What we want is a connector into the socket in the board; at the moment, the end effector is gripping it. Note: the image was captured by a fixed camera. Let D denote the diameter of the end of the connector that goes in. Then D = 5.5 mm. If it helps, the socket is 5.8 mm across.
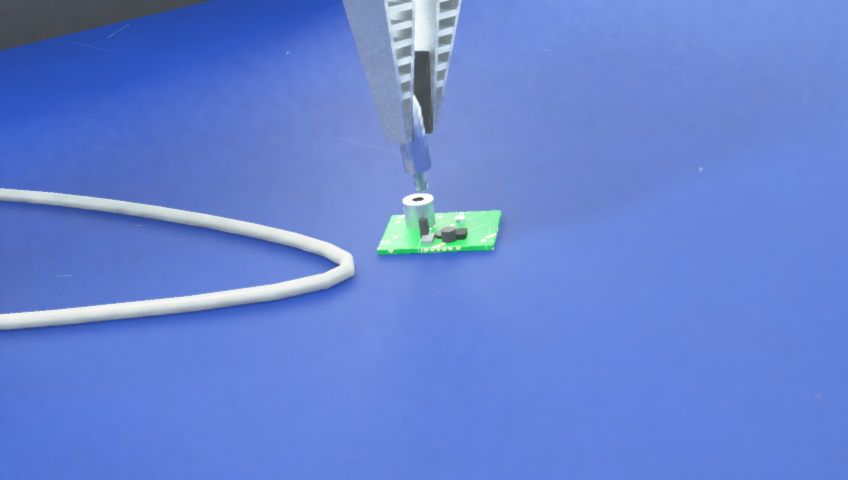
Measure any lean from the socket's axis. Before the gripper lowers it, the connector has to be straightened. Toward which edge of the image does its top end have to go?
Right
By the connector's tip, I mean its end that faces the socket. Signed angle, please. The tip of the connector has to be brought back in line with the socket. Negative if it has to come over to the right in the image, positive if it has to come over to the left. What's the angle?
4.2°
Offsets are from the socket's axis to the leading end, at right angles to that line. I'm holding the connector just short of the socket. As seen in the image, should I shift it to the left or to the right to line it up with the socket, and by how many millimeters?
To the left, 2 mm
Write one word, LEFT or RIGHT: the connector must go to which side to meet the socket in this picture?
LEFT
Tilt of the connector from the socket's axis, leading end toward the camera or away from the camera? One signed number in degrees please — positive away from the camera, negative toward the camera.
6.6
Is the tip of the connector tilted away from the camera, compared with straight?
Yes
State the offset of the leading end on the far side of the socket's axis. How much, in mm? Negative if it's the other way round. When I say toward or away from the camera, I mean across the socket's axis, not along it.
-1
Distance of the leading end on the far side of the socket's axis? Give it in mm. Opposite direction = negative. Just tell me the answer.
-1
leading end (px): (422, 189)
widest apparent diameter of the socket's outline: 13 px
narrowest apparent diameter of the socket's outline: 5 px
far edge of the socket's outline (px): (417, 197)
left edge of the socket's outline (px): (411, 200)
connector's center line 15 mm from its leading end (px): (416, 159)
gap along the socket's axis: 5 mm
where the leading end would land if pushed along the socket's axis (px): (423, 199)
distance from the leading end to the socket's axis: 3 mm
